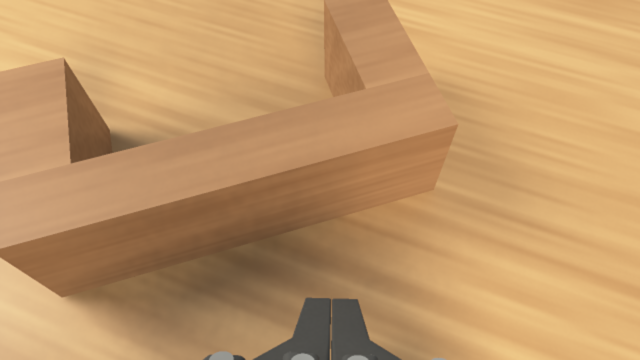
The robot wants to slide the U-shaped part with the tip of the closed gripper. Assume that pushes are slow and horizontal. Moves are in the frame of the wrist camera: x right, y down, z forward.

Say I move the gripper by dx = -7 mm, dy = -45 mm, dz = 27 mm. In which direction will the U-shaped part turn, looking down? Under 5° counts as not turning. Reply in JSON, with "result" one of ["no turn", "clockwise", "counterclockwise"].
{"result": "counterclockwise"}
